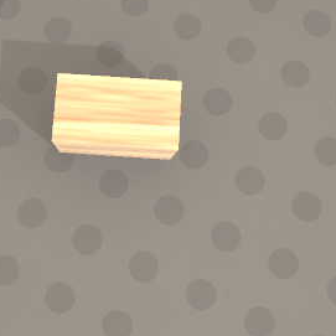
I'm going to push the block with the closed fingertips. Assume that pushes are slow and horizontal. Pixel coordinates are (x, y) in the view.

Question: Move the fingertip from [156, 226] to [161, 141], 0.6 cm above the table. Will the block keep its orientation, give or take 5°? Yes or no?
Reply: No
